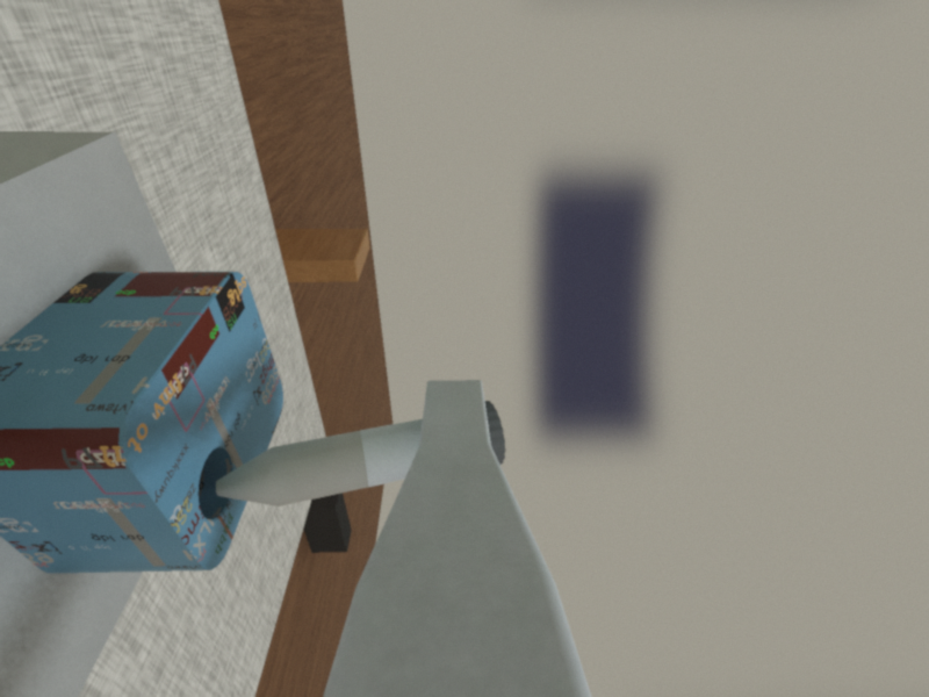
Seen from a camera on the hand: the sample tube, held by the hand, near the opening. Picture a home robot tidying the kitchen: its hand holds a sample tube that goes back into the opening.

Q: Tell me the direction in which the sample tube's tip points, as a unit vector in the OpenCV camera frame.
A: [-0.95, 0.14, -0.26]

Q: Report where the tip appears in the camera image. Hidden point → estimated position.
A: [217, 488]

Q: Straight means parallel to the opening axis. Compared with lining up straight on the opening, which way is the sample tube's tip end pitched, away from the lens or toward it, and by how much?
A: Toward the lens, 11°

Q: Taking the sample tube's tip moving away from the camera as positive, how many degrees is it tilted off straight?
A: -11°

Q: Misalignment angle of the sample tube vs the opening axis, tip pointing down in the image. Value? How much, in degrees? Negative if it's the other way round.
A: 11

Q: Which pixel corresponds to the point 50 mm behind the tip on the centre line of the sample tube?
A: [441, 442]

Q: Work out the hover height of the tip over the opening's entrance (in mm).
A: 0.6 mm

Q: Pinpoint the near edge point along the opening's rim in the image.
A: [200, 482]

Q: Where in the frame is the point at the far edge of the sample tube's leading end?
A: [220, 488]

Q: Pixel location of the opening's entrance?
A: [218, 482]

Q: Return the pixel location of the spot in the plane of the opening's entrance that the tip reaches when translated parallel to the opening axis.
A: [215, 488]

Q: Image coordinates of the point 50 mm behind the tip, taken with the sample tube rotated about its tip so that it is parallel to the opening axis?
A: [449, 484]

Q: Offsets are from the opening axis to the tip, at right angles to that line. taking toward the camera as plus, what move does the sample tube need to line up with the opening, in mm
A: -1.1 mm

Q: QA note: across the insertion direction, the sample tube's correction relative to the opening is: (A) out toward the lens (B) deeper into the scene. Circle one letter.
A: B

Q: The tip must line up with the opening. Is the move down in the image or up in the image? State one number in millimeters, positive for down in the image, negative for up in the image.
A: -1.1

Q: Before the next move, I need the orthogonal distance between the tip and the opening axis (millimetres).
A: 1.6 mm
